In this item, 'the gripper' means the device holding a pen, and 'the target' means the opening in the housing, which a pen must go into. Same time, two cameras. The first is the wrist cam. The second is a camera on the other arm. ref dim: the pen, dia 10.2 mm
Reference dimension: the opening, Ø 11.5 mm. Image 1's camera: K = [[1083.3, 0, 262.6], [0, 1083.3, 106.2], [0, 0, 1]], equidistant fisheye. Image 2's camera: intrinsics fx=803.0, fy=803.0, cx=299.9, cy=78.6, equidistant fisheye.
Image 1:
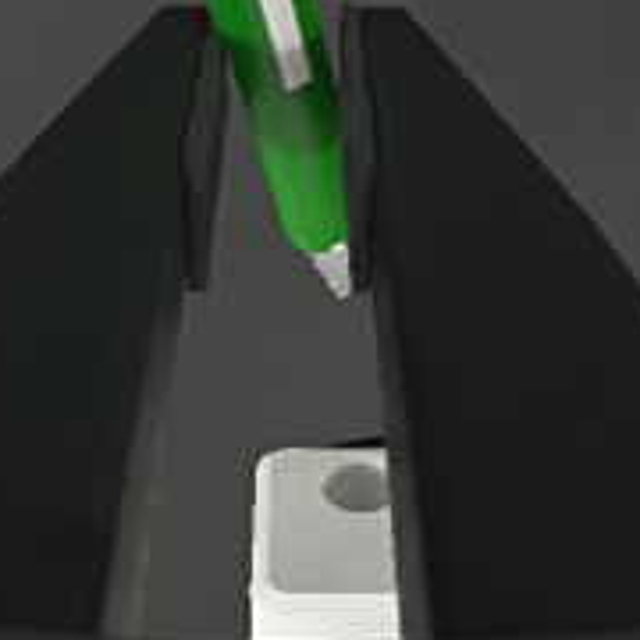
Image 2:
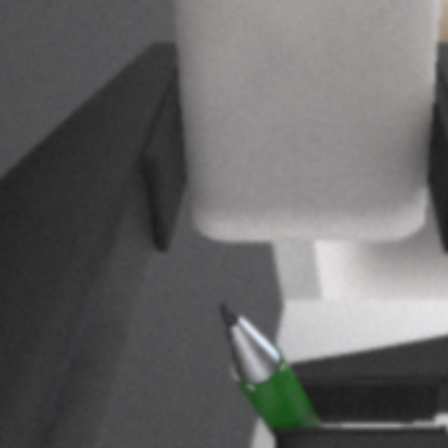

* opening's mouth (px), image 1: [359, 483]
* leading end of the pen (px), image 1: [350, 308]
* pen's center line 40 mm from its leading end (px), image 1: [289, 93]
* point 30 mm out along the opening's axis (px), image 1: [371, 323]
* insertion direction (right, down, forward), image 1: [0.00, 0.89, 0.45]
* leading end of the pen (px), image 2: [222, 304]
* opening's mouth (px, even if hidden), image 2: [264, 179]
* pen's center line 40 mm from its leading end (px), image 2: [289, 418]
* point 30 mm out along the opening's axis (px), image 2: [269, 330]
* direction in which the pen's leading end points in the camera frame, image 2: [-0.28, -0.78, -0.56]
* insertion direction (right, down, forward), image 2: [0.00, -0.92, -0.39]
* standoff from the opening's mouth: 26.2 mm
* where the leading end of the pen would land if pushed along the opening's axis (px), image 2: [213, 172]
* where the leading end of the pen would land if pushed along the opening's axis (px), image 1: [342, 445]
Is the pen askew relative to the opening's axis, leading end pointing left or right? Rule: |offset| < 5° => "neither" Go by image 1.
right
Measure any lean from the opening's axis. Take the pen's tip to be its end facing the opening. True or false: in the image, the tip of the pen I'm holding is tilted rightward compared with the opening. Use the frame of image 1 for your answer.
True
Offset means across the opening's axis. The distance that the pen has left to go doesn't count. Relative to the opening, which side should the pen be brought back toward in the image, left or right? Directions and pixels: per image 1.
Right
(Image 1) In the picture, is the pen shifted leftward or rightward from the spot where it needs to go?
It's shifted leftward.
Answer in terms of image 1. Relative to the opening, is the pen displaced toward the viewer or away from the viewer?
Away from the viewer
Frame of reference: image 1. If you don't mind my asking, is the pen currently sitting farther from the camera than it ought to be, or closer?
farther
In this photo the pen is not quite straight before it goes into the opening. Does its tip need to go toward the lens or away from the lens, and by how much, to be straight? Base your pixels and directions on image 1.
Toward the lens, 17°
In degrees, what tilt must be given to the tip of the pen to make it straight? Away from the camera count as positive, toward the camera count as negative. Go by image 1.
-17°
